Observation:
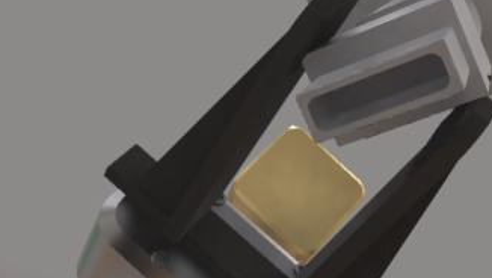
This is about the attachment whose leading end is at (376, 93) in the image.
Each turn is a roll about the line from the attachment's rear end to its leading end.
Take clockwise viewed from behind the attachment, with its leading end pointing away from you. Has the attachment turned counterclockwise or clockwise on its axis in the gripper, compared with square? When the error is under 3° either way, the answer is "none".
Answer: Counterclockwise

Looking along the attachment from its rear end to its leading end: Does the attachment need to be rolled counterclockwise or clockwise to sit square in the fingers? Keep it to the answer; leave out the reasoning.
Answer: Clockwise

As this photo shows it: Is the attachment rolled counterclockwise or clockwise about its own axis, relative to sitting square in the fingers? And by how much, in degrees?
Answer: 29° clockwise

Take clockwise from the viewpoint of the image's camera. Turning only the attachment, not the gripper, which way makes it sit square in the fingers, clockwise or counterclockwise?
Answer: Counterclockwise
